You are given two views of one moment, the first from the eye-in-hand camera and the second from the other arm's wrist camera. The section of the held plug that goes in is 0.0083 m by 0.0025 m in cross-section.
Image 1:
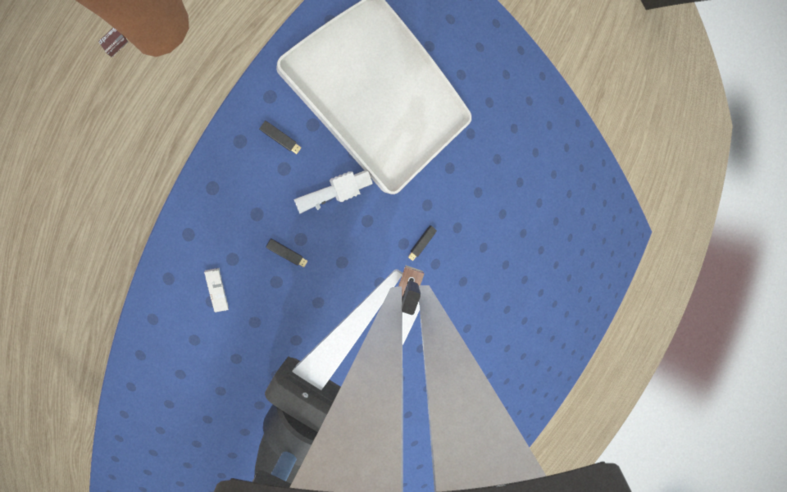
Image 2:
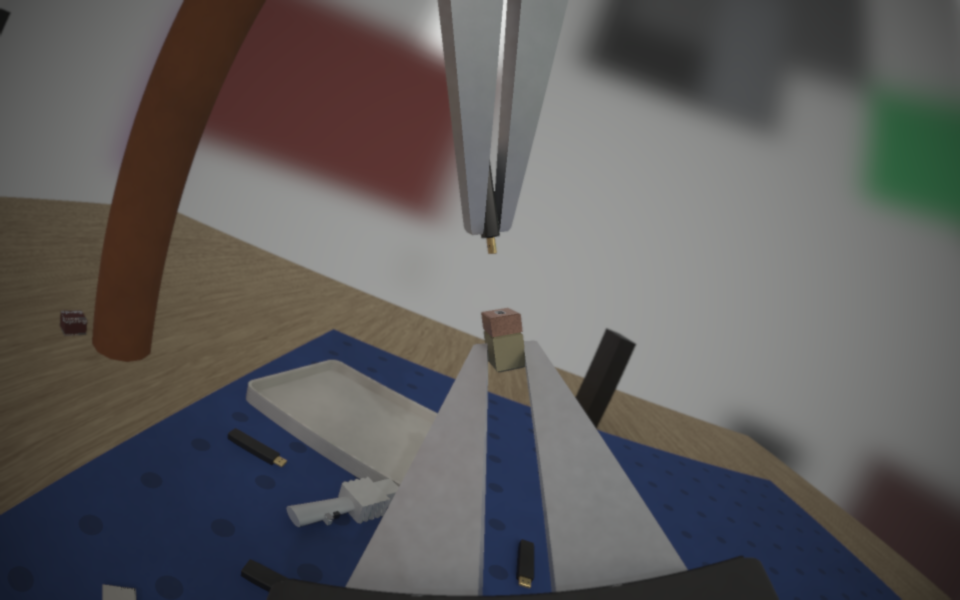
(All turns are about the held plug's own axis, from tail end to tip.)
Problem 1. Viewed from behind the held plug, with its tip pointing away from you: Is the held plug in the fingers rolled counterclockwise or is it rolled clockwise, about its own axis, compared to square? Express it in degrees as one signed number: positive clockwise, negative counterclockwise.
22
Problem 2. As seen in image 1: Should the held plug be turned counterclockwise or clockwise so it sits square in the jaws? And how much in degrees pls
Counterclockwise, 22 deg
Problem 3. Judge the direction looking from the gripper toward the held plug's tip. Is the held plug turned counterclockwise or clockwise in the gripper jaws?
Clockwise
